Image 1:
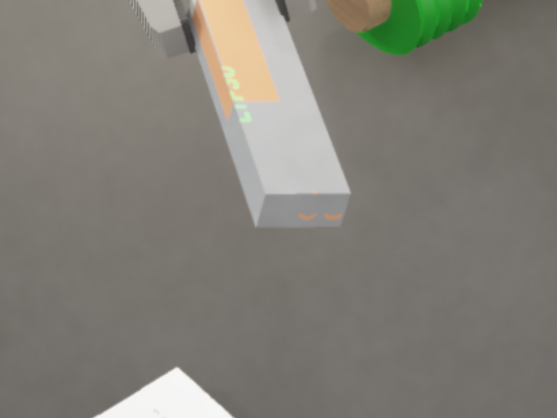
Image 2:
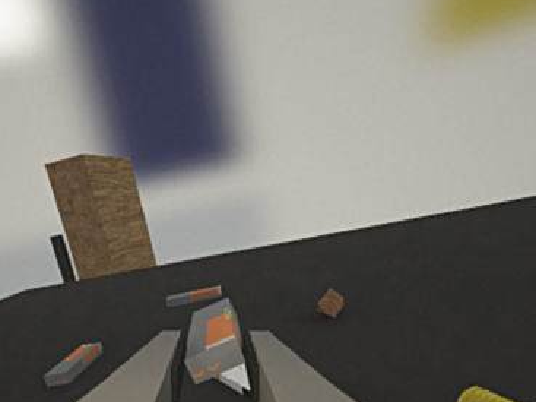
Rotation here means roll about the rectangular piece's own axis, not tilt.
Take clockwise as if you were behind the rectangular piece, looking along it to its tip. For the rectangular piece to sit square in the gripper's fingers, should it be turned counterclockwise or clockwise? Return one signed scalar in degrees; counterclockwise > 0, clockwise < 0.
-25

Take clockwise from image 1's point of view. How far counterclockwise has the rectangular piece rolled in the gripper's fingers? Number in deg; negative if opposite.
-25
